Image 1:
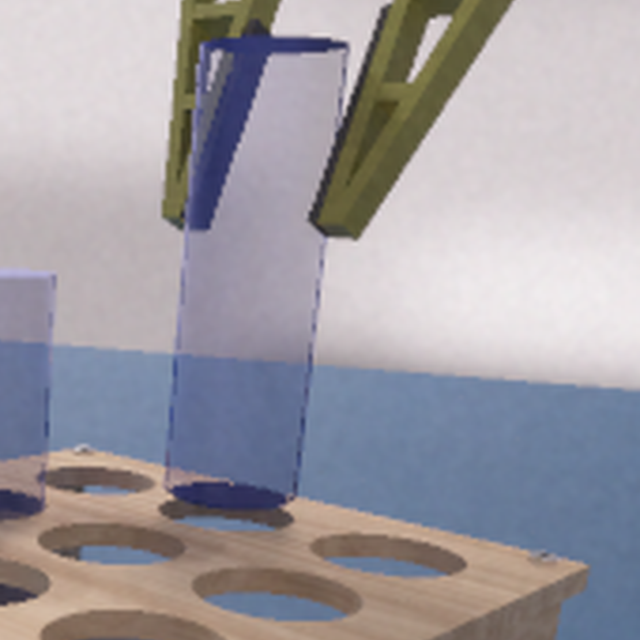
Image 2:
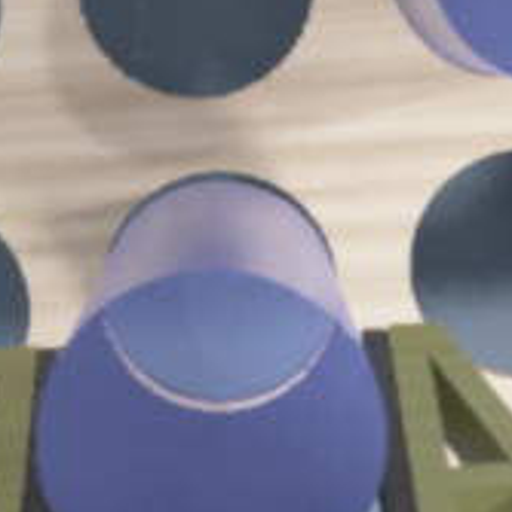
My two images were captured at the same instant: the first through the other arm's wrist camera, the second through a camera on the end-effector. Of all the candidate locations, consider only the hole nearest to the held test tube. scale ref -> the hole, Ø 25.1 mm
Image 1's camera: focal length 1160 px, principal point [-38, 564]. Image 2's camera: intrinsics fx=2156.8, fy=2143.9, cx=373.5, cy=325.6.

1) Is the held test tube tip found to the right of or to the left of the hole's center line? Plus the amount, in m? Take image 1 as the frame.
0.0003 m right
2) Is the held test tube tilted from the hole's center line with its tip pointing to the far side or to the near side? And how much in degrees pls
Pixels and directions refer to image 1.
0°
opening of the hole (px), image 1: [225, 513]
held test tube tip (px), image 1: [228, 495]
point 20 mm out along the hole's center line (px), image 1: [236, 407]
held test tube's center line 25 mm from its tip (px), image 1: [242, 361]
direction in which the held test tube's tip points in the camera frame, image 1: [-0.03, 0.95, 0.30]
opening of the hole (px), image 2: [220, 288]
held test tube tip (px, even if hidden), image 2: [219, 295]
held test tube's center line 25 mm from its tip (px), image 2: [218, 330]
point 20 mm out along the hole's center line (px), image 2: [219, 314]
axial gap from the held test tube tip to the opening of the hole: 0.0034 m
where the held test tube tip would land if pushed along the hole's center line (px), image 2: [220, 291]
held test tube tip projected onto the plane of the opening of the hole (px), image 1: [227, 513]
